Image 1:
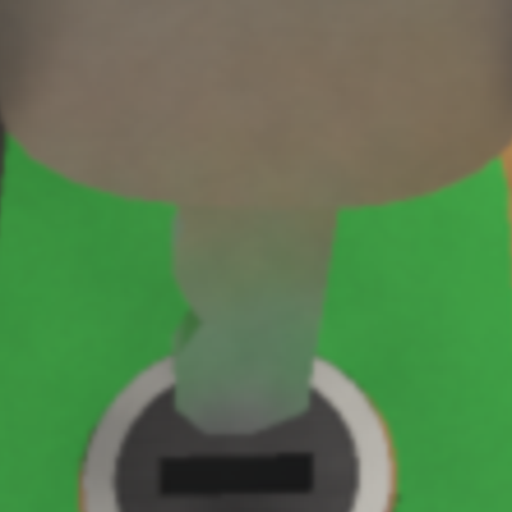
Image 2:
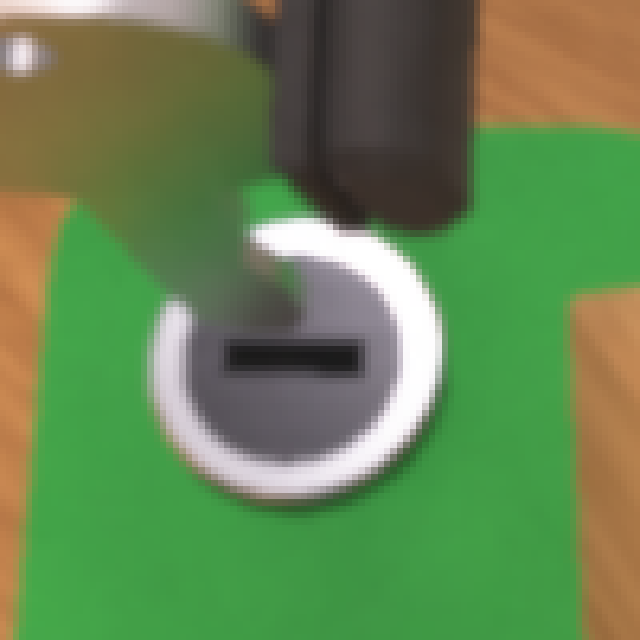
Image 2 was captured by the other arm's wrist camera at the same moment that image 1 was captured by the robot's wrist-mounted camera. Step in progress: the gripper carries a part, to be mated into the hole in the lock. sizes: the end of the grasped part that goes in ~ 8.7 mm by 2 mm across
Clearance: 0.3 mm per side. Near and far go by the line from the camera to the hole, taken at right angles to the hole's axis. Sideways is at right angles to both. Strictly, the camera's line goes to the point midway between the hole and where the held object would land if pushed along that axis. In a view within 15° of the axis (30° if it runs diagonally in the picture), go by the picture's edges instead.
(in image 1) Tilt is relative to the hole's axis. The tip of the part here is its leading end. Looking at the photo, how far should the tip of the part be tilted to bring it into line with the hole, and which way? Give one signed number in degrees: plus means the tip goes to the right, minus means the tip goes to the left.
6.1°
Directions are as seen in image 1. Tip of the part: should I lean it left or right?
Right.
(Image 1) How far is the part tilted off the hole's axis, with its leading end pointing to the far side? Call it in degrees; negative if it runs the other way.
1.1
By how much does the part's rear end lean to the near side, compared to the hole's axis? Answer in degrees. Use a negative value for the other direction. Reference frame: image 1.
1.1
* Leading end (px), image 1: (227, 417)
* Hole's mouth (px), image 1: (236, 474)
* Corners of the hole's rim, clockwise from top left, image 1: (160, 457), (314, 453), (314, 492), (158, 496)
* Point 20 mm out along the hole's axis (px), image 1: (216, 304)
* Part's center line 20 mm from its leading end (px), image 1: (246, 235)
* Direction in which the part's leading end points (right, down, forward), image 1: [-0.09, 0.66, 0.74]
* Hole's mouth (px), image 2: (294, 357)
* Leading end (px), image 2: (274, 317)
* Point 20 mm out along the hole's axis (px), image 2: (232, 250)
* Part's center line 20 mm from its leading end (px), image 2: (172, 203)
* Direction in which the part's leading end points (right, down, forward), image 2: [0.14, 0.33, 0.93]
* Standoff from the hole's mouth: 7.5 mm
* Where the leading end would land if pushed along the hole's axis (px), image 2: (296, 355)
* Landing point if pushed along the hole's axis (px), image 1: (234, 476)
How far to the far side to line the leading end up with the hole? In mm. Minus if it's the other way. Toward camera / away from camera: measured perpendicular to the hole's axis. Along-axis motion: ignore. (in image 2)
-0.1
